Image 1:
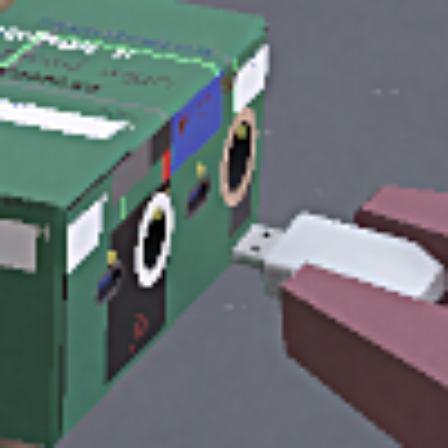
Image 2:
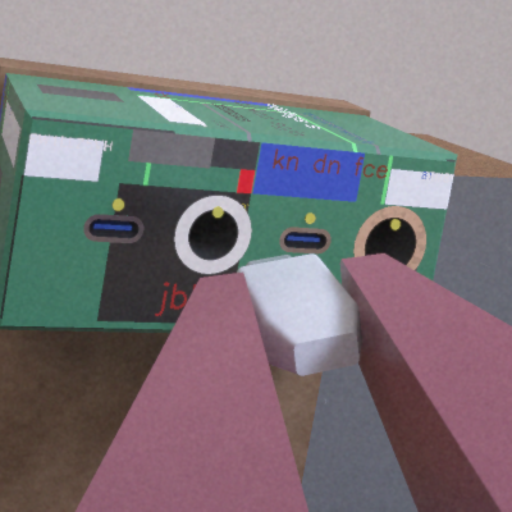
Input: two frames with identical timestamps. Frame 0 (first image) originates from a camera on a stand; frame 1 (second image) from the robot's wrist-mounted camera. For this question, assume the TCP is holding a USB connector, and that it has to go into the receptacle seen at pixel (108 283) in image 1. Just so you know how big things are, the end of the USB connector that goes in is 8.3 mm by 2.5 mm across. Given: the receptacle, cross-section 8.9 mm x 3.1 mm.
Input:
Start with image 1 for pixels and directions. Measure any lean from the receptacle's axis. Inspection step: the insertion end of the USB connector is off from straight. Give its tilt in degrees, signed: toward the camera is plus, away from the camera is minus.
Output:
-8°
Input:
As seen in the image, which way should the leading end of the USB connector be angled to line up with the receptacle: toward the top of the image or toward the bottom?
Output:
bottom
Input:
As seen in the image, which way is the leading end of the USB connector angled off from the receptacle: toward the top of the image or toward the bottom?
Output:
top
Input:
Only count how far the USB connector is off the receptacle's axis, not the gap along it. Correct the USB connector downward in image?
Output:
Yes
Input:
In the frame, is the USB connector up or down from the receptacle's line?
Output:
It's up from the line in the frame.
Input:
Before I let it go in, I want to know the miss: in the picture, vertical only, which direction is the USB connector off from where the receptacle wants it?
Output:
Up
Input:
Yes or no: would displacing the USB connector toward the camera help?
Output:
Yes
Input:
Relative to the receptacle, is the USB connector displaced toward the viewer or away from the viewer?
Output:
Away from the viewer
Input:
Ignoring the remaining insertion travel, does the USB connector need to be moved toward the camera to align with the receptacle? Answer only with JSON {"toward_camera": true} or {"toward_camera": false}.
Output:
{"toward_camera": true}
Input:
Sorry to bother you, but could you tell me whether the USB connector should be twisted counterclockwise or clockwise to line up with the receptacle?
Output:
Clockwise
